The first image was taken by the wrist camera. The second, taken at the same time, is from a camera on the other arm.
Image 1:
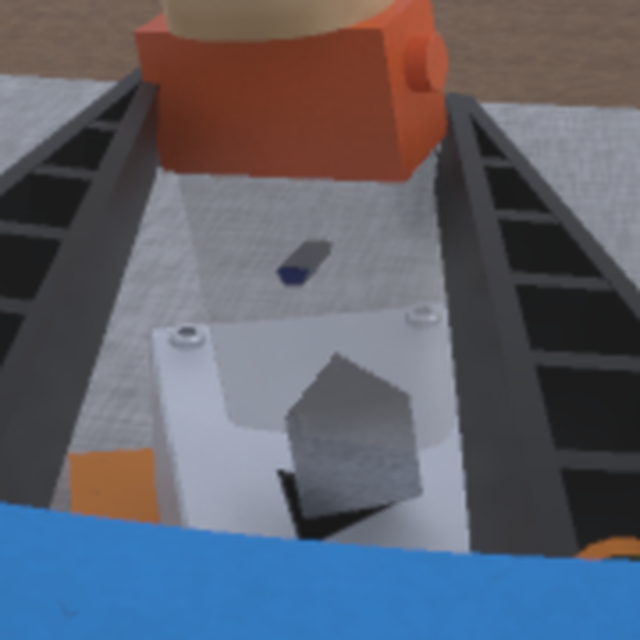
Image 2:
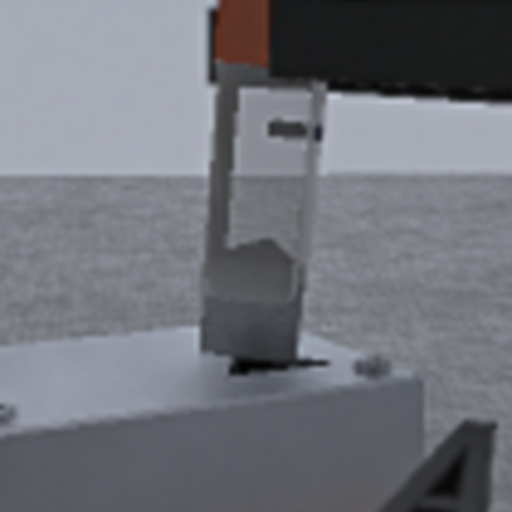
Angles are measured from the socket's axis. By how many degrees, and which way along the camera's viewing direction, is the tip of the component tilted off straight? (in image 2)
7.7° away from the camera
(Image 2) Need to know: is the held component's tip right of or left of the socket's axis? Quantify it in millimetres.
Left, 2.2 mm
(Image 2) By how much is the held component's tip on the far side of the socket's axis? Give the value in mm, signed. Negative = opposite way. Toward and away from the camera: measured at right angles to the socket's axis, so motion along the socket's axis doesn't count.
3.0
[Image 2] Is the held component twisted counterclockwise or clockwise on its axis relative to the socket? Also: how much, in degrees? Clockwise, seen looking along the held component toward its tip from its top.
Clockwise, 35.9°
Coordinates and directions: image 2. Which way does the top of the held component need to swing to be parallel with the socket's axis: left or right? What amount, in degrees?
Left, 4.5°
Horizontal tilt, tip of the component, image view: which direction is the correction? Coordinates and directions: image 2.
Right
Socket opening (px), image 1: (330, 503)
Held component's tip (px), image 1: (359, 489)
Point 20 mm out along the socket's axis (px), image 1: (333, 362)
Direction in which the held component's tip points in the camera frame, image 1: [0.18, 0.95, 0.25]
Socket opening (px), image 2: (267, 362)
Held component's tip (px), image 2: (251, 349)
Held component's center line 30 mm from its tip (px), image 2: (268, 153)
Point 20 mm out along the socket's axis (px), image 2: (267, 227)
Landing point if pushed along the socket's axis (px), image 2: (251, 358)
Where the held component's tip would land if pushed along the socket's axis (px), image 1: (359, 497)
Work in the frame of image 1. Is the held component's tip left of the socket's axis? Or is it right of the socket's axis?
Right
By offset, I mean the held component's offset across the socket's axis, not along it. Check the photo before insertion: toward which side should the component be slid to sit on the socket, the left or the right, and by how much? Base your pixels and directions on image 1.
The left, 3.5 mm
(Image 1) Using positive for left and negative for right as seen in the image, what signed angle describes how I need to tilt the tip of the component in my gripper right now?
8.6°
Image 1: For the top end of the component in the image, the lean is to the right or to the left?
left
